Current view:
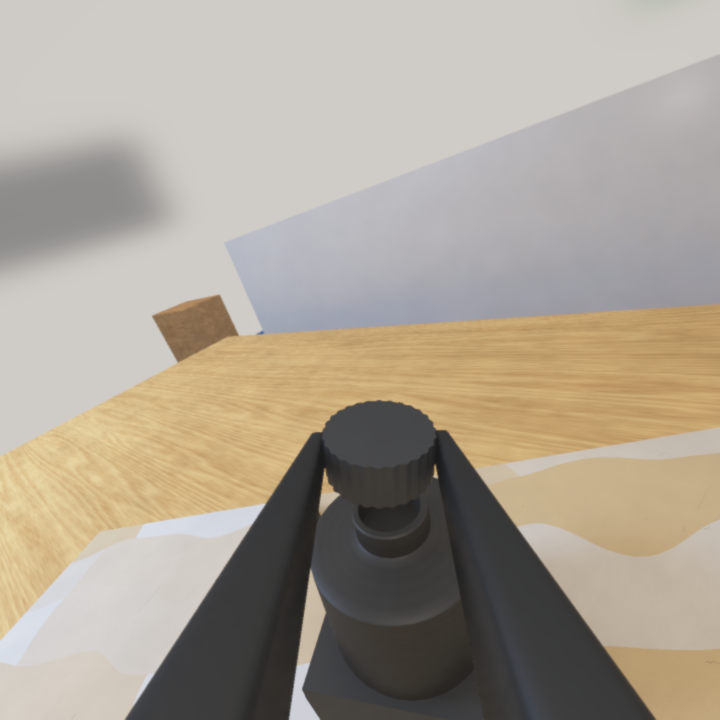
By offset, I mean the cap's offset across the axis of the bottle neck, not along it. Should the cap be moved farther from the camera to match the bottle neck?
Yes
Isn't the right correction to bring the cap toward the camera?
No
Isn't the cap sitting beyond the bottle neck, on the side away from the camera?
No
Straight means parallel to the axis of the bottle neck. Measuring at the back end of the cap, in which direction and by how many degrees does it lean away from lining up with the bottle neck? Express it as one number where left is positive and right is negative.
-8°
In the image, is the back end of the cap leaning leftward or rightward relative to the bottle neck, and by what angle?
Rightward, 8°
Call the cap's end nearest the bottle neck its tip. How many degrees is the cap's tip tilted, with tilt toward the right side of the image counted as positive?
-8°
